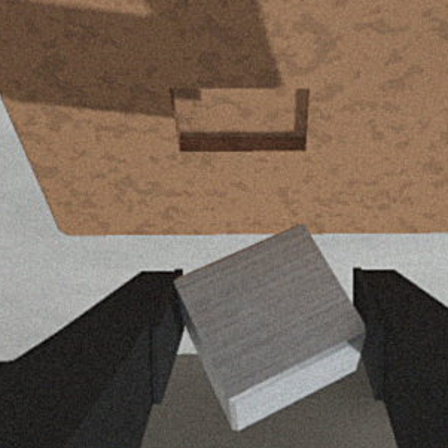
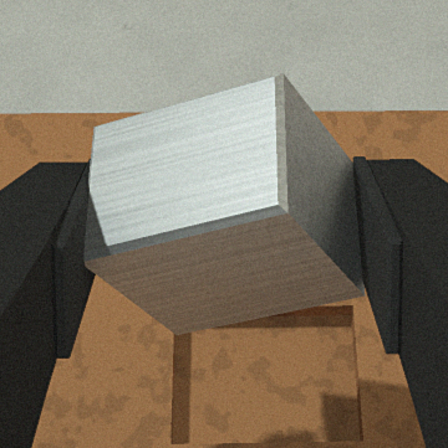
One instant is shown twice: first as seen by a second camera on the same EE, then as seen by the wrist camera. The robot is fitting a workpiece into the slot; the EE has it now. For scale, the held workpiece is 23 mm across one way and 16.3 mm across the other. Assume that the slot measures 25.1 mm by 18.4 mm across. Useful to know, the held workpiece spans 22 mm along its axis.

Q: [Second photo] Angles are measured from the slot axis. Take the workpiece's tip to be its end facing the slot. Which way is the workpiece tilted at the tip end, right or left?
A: Right
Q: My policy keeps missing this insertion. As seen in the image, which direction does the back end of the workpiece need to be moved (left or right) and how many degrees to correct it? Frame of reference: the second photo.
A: Right, 26 degrees
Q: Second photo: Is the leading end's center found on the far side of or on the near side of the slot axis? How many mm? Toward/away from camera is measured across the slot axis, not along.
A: Far side, 3.9 mm
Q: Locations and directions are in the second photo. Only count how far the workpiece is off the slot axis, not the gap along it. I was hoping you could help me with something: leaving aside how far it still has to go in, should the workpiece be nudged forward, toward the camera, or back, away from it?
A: forward
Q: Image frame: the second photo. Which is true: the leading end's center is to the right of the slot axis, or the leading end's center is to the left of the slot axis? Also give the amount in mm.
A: Left, 0.6 mm
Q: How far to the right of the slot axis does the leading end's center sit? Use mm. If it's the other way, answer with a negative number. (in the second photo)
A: -0.6
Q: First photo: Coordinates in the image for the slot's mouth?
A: [241, 121]
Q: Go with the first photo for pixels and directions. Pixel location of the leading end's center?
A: [240, 271]
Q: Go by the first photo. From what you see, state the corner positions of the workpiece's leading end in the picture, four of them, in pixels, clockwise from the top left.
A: [176, 277], [298, 224], [295, 265], [184, 315]
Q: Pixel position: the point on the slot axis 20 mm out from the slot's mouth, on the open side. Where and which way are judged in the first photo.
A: [239, 210]
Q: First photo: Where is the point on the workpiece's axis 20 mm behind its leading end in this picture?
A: [295, 375]
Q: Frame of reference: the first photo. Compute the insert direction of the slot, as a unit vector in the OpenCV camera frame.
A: [-0.02, -0.80, 0.60]
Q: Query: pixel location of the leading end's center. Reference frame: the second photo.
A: [269, 251]
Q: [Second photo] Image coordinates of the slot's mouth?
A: [265, 372]
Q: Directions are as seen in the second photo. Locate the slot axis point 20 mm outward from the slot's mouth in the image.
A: [269, 315]
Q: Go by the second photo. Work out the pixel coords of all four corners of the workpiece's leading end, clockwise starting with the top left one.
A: [188, 214], [351, 174], [360, 293], [185, 330]
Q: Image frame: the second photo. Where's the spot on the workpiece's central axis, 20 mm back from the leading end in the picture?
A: [188, 171]
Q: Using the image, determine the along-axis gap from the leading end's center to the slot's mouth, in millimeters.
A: 29.5 mm
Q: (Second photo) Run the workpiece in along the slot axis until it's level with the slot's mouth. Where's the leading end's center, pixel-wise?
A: [263, 343]
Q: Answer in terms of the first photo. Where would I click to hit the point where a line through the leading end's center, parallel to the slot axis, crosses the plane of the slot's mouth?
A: [243, 134]
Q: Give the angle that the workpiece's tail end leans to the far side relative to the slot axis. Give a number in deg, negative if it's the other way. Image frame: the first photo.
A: 1
